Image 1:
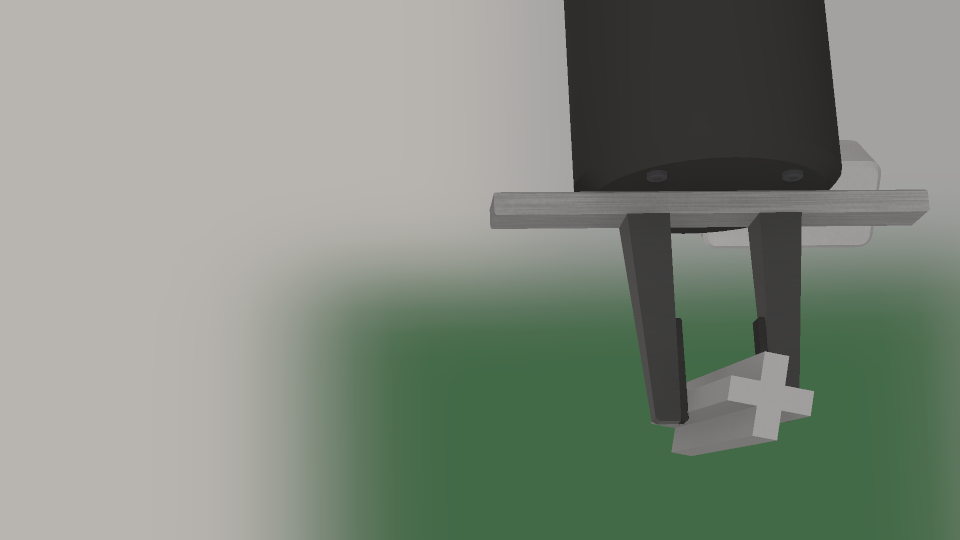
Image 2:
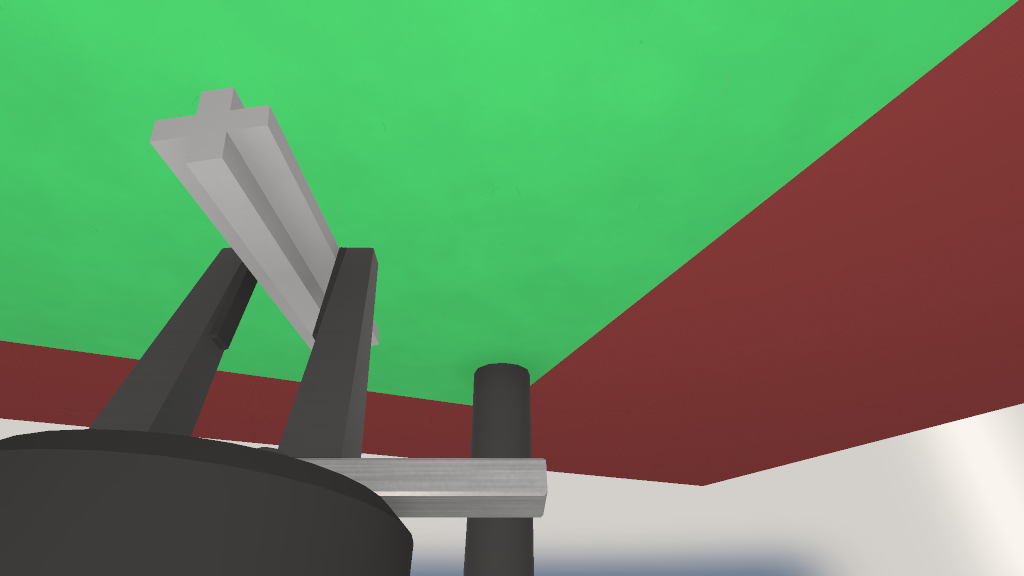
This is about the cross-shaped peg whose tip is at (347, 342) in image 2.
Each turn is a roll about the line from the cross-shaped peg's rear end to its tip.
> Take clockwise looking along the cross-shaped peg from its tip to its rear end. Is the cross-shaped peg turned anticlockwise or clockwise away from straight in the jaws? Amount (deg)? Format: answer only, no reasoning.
clockwise, 12°
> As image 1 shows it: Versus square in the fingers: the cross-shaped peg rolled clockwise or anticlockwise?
clockwise
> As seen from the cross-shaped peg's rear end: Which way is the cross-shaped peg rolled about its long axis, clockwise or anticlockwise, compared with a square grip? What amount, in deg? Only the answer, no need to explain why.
anticlockwise, 12°
